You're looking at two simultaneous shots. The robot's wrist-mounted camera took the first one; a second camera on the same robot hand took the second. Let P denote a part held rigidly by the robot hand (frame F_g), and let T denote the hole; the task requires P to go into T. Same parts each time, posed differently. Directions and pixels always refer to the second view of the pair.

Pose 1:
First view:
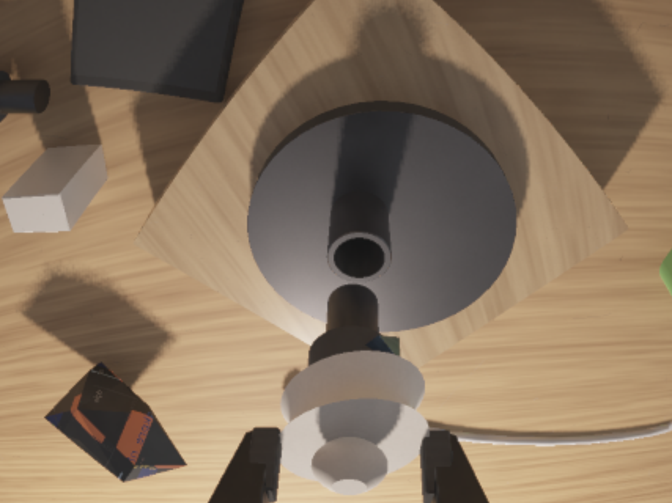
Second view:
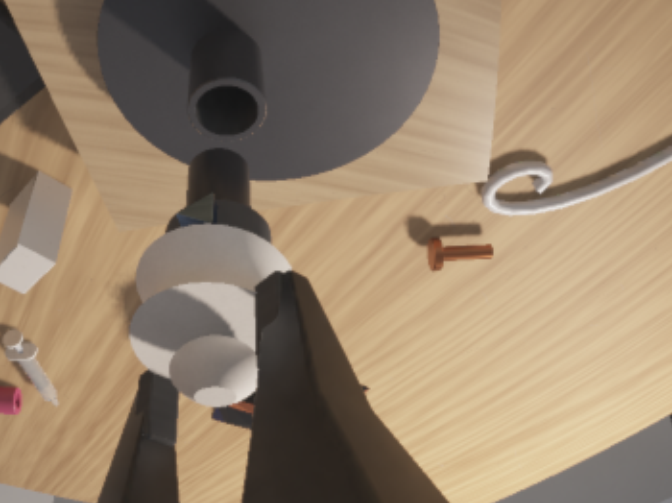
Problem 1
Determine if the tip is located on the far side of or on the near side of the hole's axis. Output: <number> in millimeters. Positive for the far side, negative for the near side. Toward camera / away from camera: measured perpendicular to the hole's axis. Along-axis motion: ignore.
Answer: 0.9
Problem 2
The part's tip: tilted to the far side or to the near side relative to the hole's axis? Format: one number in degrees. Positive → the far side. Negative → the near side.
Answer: 0
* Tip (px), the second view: [218, 170]
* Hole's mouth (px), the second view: [226, 111]
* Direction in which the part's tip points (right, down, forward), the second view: [0.03, -0.79, 0.61]

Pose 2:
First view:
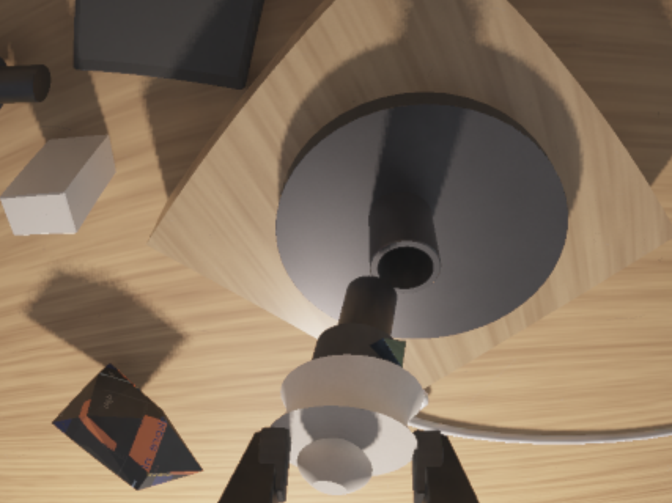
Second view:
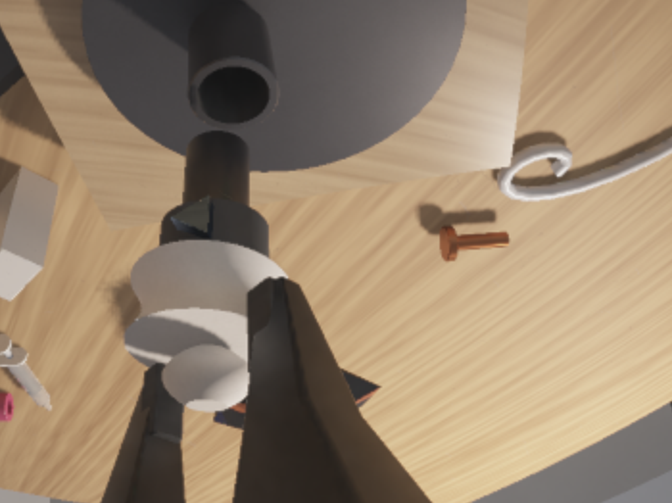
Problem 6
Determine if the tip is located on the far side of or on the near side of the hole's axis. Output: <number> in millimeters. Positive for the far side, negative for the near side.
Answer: 9.4
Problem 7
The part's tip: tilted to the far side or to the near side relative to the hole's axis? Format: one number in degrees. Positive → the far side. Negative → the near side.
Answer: -9
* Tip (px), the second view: [218, 150]
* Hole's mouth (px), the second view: [233, 95]
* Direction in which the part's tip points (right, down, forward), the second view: [0.05, -0.89, 0.45]
